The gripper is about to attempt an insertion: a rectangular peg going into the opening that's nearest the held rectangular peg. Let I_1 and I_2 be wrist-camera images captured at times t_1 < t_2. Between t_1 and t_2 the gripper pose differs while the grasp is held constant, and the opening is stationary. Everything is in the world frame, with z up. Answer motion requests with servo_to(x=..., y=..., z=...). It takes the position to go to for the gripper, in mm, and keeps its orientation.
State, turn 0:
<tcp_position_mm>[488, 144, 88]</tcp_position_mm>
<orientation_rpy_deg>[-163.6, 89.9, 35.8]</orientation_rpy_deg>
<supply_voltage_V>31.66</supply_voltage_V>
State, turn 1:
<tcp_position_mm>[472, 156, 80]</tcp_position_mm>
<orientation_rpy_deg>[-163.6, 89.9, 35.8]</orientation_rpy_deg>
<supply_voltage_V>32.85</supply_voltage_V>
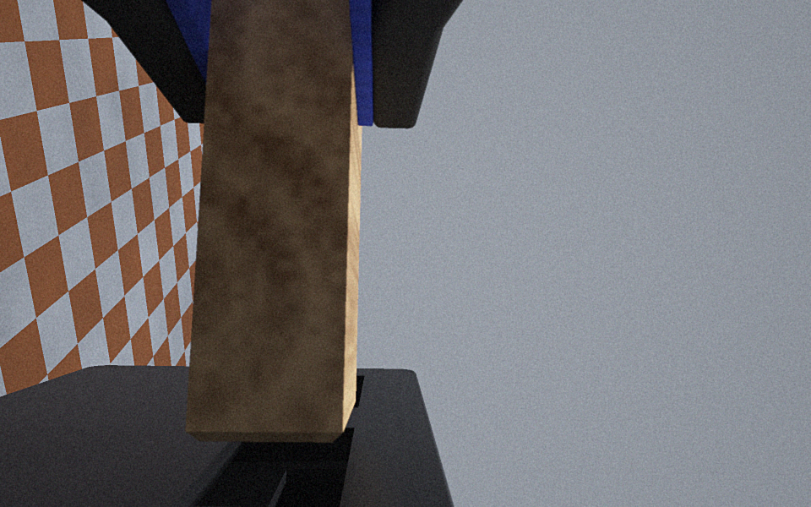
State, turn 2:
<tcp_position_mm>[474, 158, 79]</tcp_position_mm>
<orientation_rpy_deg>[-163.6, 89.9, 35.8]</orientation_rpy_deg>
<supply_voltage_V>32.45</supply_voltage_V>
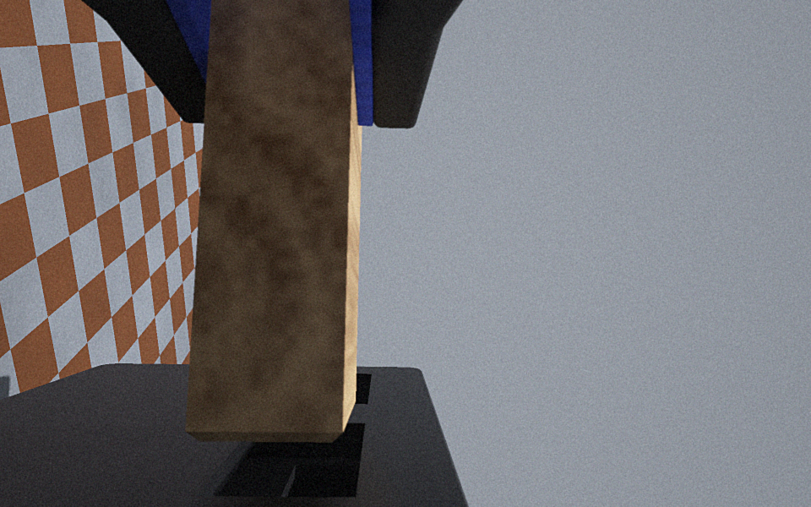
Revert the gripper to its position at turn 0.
servo_to(x=488, y=144, z=88)
